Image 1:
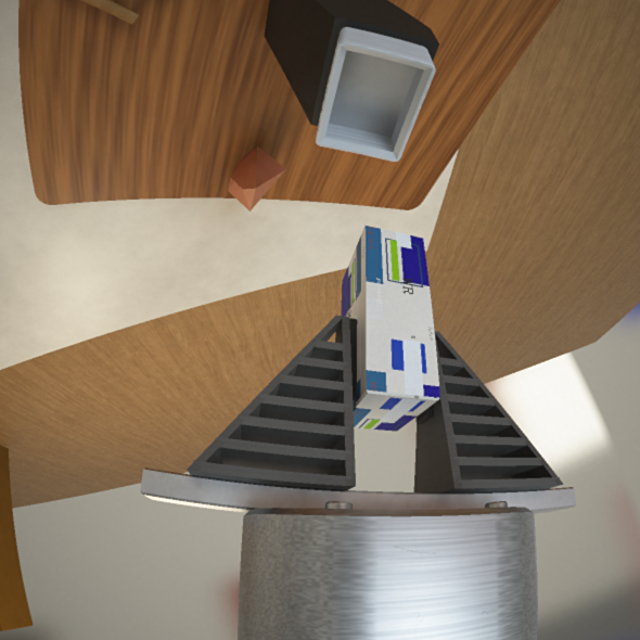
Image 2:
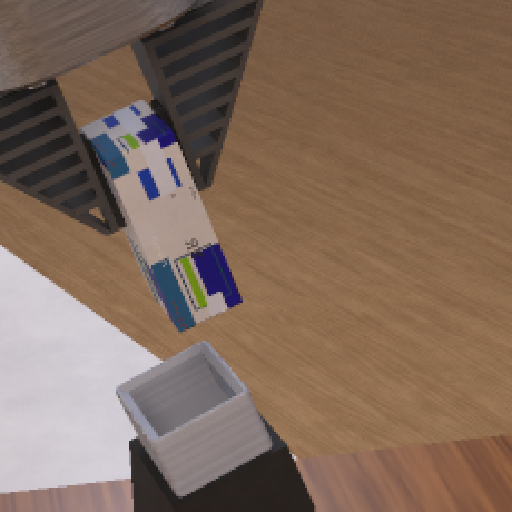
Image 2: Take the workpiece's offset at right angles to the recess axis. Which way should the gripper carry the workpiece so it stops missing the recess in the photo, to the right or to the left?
It should carry it to the left.
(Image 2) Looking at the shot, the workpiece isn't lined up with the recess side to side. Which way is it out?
Right
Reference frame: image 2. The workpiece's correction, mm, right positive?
-15.5 mm
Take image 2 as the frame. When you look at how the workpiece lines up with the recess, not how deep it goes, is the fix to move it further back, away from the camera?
Yes
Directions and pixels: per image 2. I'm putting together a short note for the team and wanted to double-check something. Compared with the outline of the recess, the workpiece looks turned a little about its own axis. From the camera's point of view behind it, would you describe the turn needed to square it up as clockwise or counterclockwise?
Counterclockwise
